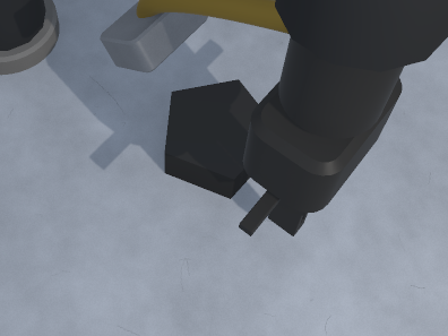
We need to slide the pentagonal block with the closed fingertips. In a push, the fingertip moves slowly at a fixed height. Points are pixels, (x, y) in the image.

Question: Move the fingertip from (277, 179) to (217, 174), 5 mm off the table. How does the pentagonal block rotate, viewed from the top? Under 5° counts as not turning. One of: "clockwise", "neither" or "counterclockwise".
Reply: clockwise
